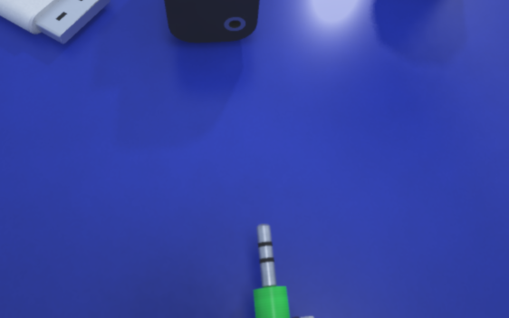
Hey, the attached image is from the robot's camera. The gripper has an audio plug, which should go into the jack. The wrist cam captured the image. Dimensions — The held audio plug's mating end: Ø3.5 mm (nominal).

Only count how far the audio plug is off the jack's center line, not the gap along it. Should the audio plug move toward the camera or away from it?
away

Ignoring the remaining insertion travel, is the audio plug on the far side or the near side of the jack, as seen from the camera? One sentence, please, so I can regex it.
It is on the near side.

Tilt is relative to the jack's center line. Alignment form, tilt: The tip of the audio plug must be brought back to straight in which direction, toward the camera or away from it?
The tip must be brought back 3° away from the camera.
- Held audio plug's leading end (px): x=263, y=224
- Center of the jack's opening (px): x=234, y=24
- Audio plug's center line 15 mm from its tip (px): x=270, y=293
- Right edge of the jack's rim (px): x=241, y=23
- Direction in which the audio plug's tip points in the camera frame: [-0.10, -0.84, 0.54]
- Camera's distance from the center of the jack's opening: 14.8 cm
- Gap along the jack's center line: 67.1 mm
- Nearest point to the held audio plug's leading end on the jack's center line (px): x=254, y=227
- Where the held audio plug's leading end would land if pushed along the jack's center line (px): x=240, y=20
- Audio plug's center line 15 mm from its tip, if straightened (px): x=270, y=292
